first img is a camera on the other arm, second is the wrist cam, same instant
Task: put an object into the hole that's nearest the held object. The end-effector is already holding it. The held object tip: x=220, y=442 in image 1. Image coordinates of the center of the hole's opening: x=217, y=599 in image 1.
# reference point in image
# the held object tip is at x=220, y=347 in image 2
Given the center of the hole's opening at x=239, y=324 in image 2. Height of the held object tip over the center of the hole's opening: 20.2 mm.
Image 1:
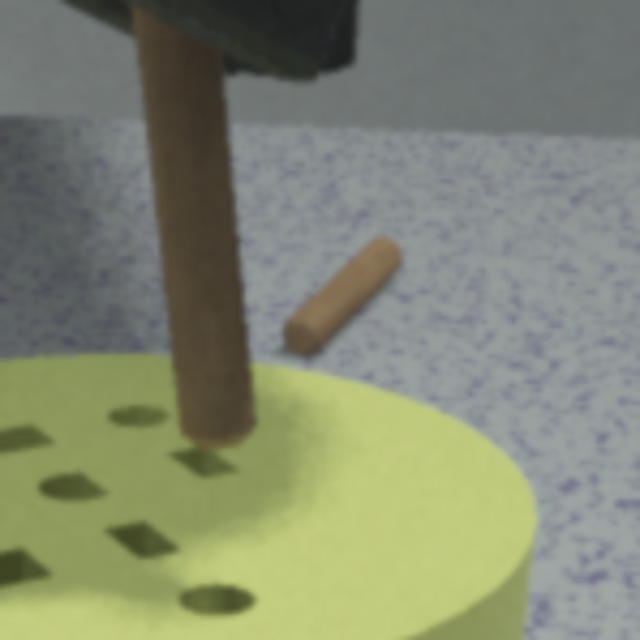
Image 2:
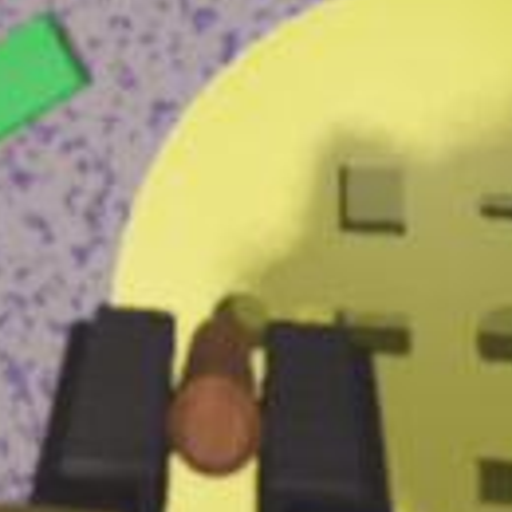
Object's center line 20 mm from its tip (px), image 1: x=201, y=268
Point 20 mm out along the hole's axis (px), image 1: x=218, y=444
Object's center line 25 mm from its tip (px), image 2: x=218, y=374
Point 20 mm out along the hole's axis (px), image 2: x=220, y=346
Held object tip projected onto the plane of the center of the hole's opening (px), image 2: x=239, y=324
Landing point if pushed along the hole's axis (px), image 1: x=218, y=600
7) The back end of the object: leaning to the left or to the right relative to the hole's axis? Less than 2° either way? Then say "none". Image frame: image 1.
Left
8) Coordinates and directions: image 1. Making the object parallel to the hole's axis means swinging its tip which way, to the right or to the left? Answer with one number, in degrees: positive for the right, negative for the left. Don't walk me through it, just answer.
-7
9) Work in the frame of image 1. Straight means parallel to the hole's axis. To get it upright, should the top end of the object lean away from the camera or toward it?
toward
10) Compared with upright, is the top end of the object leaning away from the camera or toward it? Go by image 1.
away
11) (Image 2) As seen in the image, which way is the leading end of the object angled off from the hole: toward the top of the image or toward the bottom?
bottom
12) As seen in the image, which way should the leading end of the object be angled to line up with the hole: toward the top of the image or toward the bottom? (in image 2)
top
